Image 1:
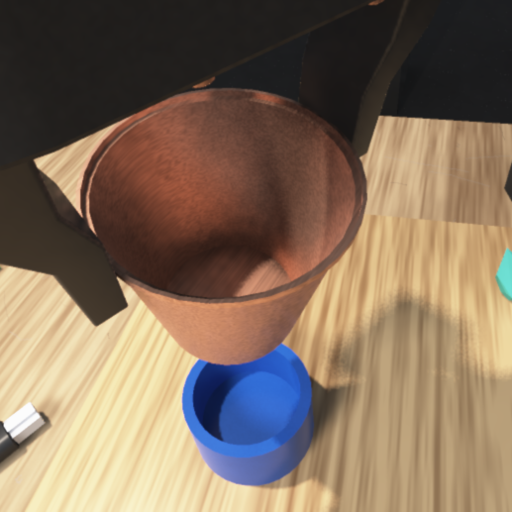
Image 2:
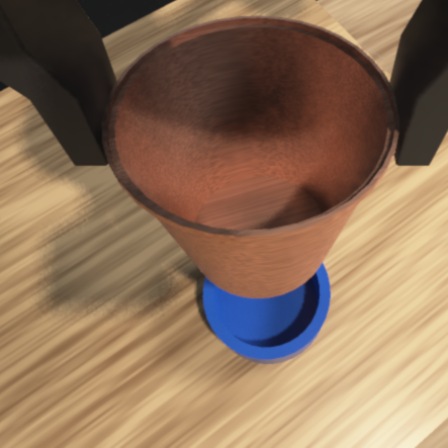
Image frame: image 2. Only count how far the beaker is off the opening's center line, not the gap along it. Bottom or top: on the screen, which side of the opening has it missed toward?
top

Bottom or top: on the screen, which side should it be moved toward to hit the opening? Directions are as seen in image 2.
bottom

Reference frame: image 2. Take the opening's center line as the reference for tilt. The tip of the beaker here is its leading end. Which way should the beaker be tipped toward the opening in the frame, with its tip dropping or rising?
rising

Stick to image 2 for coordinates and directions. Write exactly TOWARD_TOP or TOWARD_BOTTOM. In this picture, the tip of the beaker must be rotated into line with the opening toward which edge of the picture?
TOWARD_TOP

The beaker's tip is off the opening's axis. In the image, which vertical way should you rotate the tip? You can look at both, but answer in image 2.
Up
